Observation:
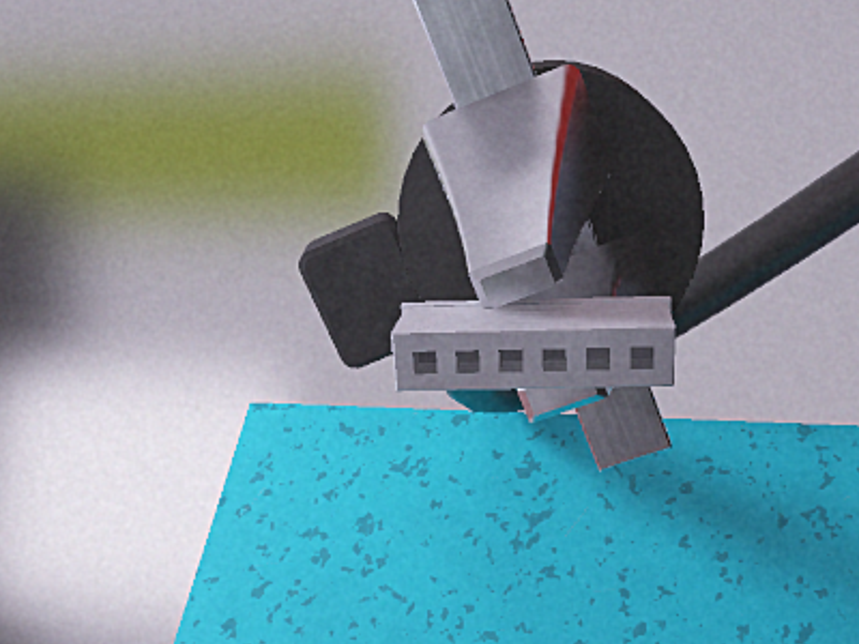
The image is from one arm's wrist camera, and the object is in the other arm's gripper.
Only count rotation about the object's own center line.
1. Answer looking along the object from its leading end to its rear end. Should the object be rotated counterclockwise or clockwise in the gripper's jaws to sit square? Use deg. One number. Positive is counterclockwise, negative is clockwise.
19
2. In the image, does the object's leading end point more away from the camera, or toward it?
Toward
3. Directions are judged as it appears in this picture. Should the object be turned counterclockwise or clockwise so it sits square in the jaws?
Counterclockwise
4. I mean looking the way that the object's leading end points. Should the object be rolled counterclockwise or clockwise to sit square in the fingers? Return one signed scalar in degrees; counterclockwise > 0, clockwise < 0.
-19
